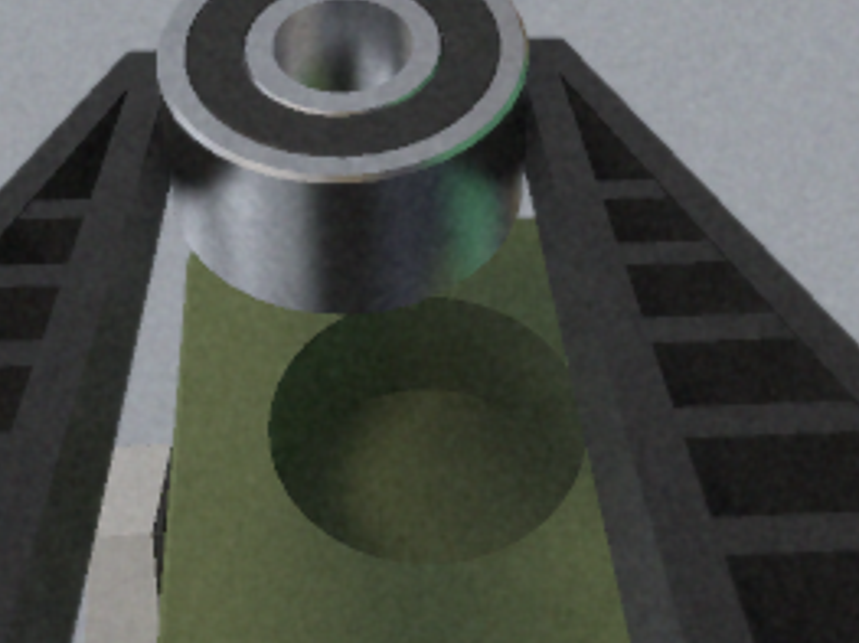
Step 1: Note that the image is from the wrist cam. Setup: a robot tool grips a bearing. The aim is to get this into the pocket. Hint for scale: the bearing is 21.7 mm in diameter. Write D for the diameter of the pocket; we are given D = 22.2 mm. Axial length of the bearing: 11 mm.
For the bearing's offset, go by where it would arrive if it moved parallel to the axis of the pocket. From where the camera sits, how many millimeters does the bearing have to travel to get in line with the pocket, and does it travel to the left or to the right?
4.8 mm, to the right
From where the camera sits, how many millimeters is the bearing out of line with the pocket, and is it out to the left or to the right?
4.8 mm, to the left
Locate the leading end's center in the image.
(348, 175)
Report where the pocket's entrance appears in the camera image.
(427, 421)
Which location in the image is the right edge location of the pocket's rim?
(585, 416)
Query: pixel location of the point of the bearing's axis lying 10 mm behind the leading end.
(343, 54)
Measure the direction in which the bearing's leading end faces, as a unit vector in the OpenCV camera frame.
[0.01, 0.81, 0.58]
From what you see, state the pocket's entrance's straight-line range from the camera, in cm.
13.1 cm
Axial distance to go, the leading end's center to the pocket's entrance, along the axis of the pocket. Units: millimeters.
24.5 mm
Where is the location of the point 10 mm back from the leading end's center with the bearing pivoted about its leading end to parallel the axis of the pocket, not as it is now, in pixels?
(343, 54)
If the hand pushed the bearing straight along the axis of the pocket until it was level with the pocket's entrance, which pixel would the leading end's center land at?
(358, 425)
